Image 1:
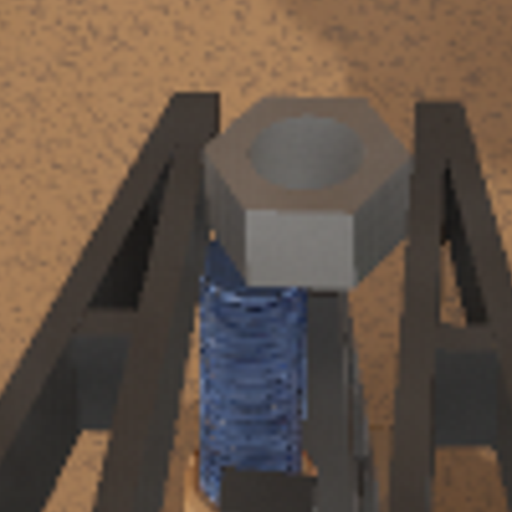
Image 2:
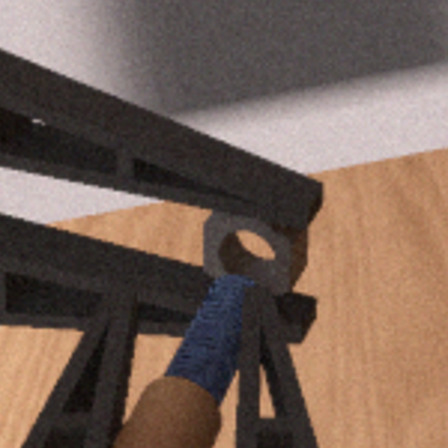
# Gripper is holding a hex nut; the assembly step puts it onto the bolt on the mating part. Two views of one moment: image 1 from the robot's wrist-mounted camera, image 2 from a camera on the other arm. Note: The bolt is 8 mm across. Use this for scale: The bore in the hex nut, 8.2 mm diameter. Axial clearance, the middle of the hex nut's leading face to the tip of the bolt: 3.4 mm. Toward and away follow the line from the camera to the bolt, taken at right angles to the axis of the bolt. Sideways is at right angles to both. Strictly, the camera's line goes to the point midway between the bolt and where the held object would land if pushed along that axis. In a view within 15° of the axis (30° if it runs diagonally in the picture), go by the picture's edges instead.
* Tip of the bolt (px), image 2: [239, 297]
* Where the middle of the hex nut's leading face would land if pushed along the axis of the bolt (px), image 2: [239, 272]
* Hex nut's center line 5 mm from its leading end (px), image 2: [259, 239]
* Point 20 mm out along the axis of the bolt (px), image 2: [280, 215]
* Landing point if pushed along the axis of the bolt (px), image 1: [308, 265]
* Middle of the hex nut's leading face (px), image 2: [246, 258]
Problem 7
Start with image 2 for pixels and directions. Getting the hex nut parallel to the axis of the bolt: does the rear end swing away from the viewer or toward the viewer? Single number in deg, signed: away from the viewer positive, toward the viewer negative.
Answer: -1
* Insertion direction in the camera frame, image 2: [-0.30, 0.40, -0.86]
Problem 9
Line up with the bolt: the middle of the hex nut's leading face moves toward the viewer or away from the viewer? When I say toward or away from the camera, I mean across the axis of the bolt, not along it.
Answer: Away
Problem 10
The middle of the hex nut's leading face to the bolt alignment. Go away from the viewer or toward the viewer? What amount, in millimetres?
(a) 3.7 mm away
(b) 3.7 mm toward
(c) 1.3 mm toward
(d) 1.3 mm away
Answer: a
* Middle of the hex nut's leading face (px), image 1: [309, 229]
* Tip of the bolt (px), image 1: [253, 260]
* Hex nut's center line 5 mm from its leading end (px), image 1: [307, 172]
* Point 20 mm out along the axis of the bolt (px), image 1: [256, 41]
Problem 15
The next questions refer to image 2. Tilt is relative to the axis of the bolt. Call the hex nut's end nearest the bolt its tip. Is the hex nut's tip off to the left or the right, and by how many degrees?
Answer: The left, 4°
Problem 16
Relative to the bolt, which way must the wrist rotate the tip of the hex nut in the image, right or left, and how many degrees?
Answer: Right, 4 degrees
